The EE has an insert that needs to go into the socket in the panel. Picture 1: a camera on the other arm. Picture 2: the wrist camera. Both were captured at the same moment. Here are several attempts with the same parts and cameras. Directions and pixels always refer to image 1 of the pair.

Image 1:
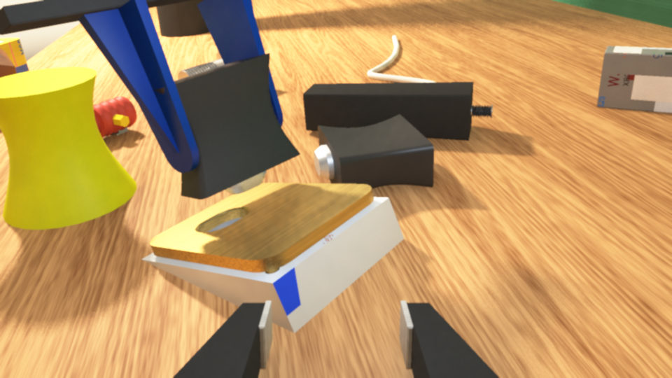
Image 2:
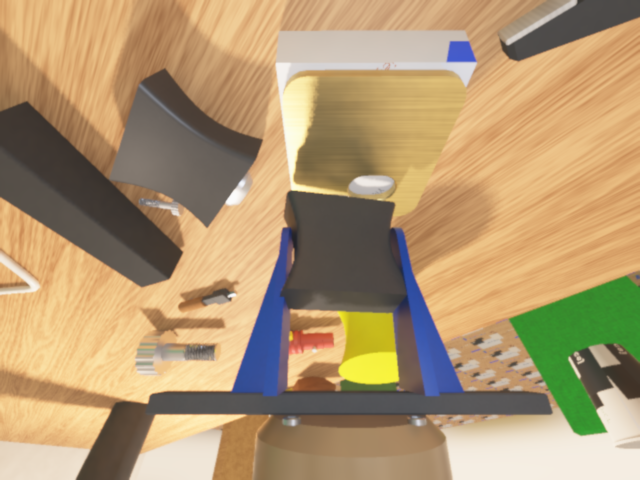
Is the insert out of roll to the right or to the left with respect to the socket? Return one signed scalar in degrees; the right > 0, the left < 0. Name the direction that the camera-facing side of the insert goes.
-11
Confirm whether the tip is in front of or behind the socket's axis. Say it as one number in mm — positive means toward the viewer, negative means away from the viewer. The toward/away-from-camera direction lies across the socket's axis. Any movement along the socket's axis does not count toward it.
-11
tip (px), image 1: (246, 187)
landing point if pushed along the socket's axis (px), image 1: (251, 202)
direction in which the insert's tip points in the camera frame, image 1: [0.26, 0.92, 0.30]
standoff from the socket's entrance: 7 mm

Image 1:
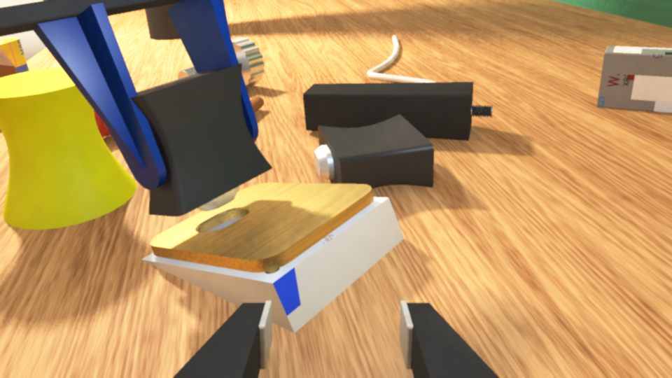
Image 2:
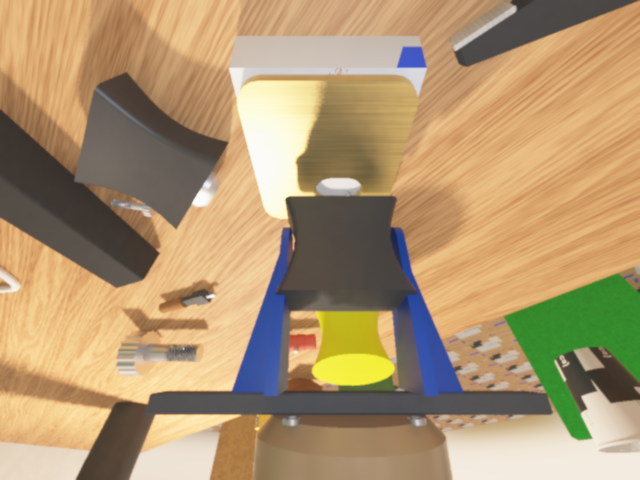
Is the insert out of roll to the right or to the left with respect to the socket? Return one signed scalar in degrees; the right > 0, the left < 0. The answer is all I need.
0
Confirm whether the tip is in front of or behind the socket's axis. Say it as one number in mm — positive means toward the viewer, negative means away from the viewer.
0
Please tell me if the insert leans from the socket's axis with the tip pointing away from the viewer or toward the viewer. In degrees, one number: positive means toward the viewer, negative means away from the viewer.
0
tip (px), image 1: (218, 203)
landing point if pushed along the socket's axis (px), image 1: (223, 219)
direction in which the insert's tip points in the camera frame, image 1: [0.24, 0.92, 0.30]
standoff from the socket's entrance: 7 mm

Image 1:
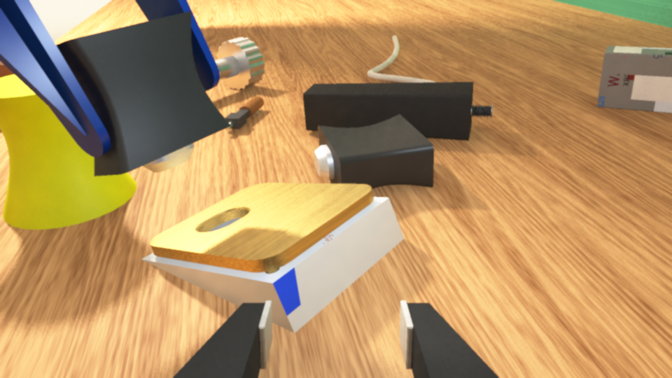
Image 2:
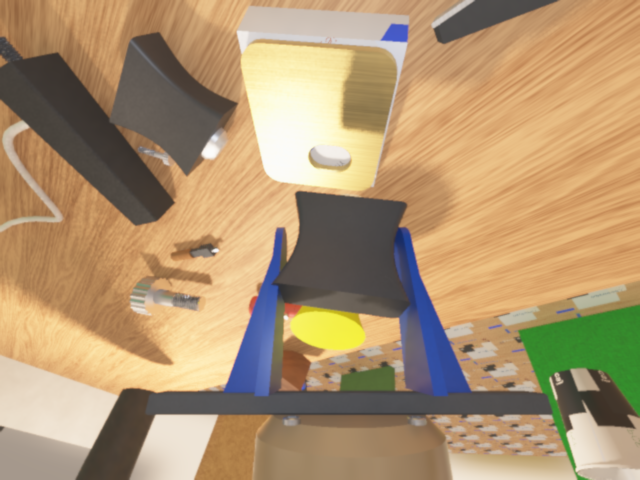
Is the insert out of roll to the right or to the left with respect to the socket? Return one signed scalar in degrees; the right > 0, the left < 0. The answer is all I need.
0
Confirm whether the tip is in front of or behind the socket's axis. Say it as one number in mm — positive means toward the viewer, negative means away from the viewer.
8
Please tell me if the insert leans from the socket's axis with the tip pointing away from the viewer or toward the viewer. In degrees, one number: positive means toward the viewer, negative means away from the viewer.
1
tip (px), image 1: (172, 165)
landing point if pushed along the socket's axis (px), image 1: (196, 234)
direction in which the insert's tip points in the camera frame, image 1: [0.27, 0.91, 0.30]
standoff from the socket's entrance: 29 mm

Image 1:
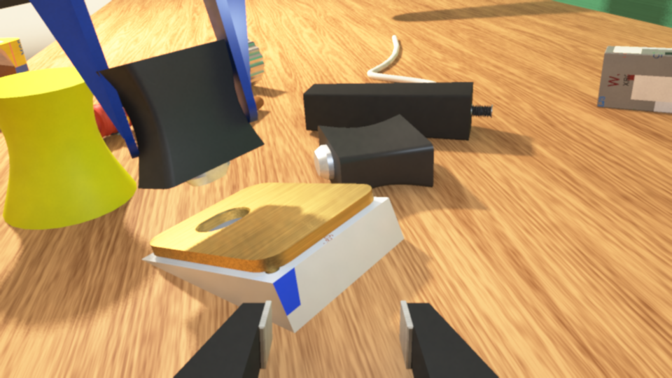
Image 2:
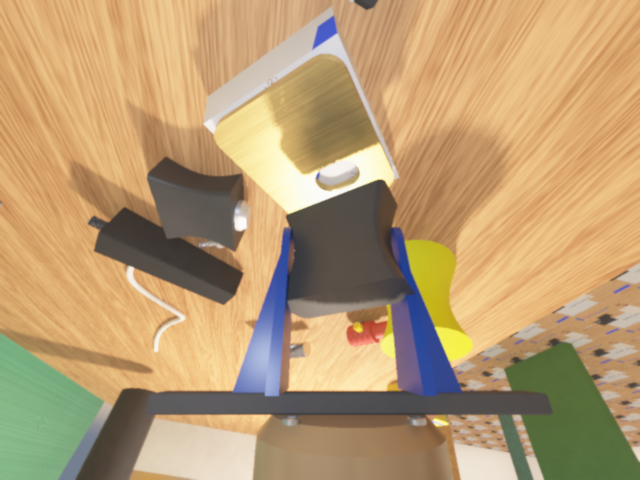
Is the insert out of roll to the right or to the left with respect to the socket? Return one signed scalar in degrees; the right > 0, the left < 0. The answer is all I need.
0
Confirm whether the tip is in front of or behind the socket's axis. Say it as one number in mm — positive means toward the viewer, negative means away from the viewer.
0
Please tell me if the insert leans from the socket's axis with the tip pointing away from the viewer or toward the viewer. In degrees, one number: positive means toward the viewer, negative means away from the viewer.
0
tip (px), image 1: (209, 179)
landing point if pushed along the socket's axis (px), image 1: (222, 219)
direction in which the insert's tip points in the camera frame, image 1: [0.23, 0.92, 0.30]
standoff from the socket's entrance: 18 mm
